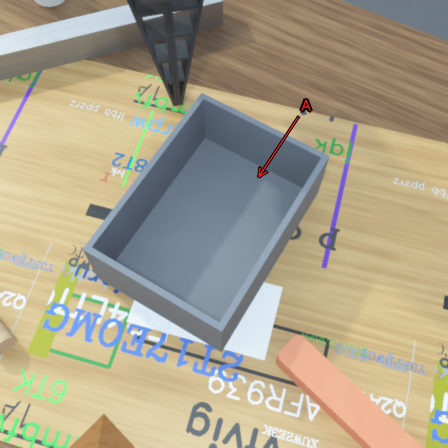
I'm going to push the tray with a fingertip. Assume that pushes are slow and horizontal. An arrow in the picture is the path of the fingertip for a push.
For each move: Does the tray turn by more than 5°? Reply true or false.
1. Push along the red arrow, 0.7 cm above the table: false
